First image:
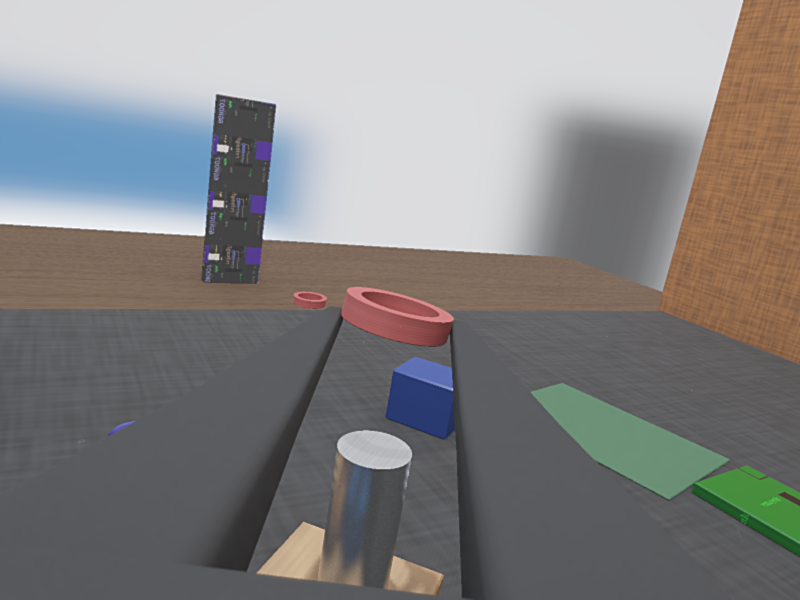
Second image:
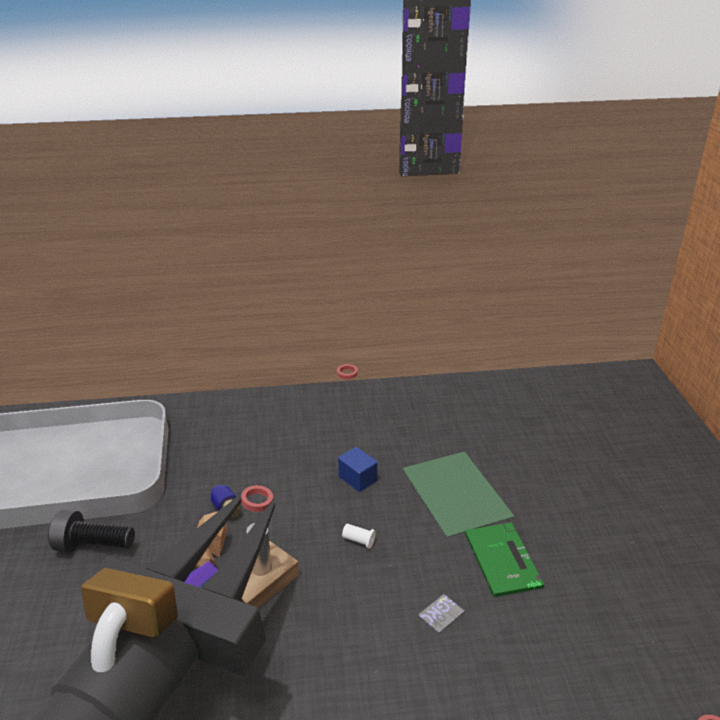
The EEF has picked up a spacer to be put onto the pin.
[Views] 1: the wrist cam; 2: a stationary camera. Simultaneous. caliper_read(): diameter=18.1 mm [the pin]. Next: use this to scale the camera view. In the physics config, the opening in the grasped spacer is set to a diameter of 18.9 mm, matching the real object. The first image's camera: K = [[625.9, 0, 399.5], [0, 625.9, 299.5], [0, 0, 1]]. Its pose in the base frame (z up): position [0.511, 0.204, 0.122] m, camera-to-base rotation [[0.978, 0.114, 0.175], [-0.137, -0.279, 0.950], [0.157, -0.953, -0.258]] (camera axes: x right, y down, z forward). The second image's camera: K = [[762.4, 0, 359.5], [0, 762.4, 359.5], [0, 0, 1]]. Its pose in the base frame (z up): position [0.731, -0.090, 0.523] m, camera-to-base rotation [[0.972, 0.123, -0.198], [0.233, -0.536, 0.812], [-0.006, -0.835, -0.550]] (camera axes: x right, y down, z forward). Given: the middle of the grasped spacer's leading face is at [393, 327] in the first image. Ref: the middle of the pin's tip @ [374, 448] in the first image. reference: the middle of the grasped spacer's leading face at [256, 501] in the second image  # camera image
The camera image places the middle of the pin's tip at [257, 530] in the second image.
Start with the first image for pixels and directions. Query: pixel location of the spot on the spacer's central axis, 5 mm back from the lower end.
[399, 307]
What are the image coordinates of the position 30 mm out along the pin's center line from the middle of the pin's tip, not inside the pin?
[394, 331]
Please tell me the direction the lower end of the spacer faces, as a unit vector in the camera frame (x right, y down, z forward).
[-0.26, 0.95, 0.17]
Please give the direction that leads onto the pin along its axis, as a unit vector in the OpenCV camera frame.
[-0.16, 0.95, 0.26]
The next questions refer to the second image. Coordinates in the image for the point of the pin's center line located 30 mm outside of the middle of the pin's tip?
[254, 504]
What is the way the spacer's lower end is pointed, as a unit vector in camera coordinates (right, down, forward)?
[-0.12, 0.85, 0.52]
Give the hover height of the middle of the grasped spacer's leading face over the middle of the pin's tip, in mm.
29.5 mm
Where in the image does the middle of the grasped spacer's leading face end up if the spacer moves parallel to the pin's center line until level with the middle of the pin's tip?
[259, 526]
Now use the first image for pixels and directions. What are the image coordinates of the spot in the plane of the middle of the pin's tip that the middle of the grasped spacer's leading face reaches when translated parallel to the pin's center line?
[375, 440]
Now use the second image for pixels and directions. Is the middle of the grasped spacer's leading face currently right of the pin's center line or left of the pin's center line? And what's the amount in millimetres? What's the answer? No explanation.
right, 2.2 mm
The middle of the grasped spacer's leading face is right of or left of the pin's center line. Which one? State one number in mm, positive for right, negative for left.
2.2
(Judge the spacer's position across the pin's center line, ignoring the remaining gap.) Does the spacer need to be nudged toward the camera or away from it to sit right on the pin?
Toward it
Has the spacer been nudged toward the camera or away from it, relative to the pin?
Away from it
